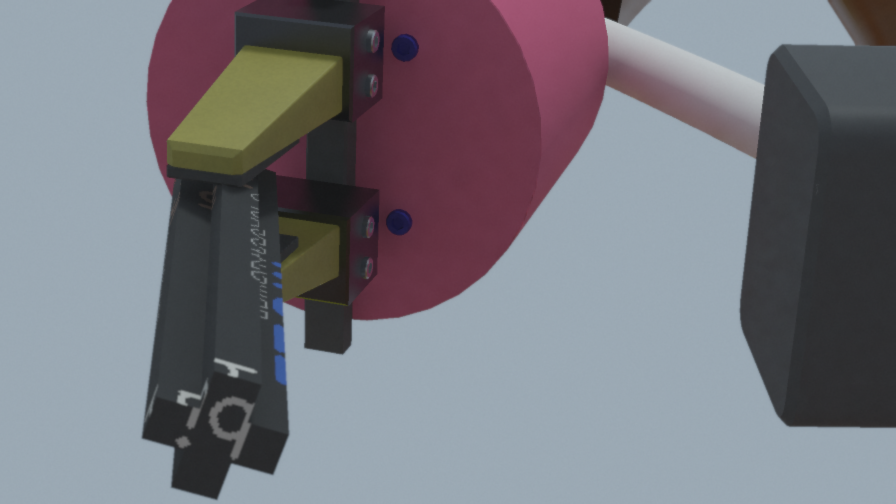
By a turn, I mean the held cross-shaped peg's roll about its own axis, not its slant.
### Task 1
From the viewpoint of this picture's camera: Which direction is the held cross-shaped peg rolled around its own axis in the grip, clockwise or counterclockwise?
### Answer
Clockwise

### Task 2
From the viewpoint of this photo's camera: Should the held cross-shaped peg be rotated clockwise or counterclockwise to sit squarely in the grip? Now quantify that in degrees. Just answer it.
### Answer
Counterclockwise, 19 deg

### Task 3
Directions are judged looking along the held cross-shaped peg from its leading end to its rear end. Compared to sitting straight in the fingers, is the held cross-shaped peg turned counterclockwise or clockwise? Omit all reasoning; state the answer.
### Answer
Clockwise
